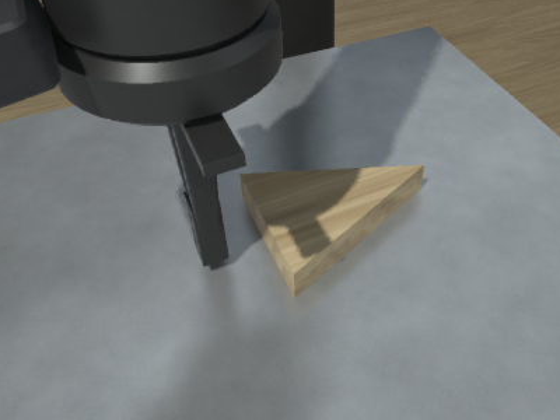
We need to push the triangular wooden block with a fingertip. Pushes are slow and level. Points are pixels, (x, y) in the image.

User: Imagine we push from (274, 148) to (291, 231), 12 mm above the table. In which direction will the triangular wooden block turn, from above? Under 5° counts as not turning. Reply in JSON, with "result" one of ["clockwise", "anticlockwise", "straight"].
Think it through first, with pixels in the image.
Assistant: In the image, it goes mostly down.
The center of mass is at (321, 212).
The push's line passes left of the center of mass.
Pushing down, left of the center of mass, turns it counterclockwise.
Answer: {"result": "anticlockwise"}
